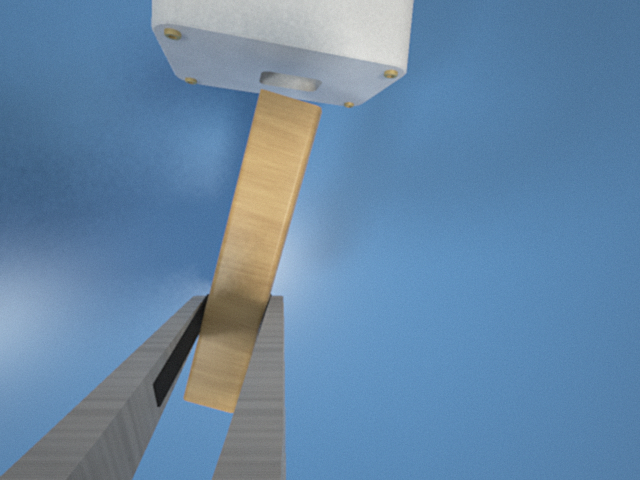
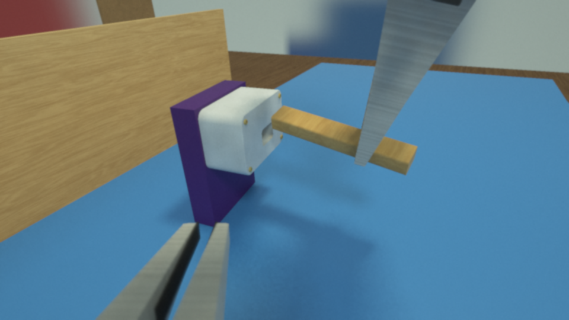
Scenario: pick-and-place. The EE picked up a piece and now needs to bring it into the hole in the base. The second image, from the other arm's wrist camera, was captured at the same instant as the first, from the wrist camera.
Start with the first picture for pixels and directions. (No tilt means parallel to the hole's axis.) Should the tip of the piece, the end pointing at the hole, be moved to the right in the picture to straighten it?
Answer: No
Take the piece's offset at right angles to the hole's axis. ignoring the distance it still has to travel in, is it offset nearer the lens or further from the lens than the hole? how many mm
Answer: nearer the lens, 17.1 mm
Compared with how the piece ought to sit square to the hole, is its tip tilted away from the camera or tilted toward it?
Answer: Toward it
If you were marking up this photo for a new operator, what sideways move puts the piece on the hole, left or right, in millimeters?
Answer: Left, 1.2 mm
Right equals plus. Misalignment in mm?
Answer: 1.2 mm
